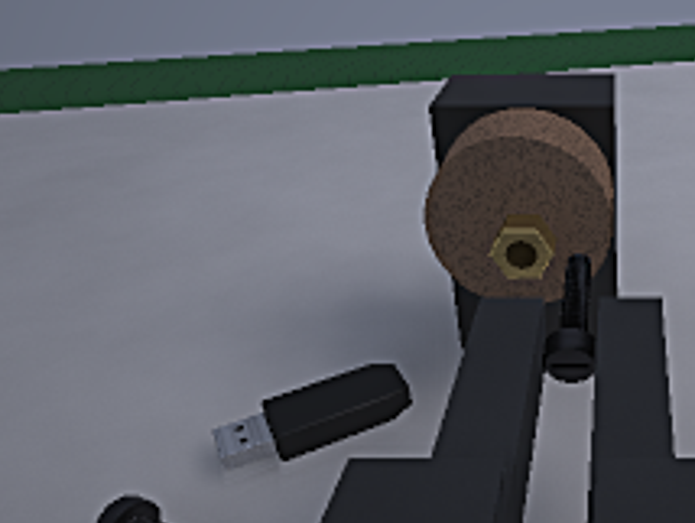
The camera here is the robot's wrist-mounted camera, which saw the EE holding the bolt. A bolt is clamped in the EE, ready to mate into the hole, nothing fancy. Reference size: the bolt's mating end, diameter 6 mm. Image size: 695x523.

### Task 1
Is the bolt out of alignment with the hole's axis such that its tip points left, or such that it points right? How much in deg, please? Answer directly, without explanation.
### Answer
left, 1.7 deg
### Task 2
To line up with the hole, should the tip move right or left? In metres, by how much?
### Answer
left, 0.013 m
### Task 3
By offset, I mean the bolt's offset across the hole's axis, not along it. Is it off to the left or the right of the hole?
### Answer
right
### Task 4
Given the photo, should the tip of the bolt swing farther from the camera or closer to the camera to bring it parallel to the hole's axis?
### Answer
farther
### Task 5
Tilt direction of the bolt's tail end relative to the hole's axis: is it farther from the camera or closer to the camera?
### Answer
farther
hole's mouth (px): (521, 255)
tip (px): (579, 262)
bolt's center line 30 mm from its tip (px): (570, 360)
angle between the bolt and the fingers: 12.1 deg
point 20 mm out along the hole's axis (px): (510, 300)
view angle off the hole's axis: 29.6 deg
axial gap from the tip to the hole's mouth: 0.004 m
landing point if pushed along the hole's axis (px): (579, 255)
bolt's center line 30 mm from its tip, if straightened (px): (571, 336)
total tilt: 12.1 deg
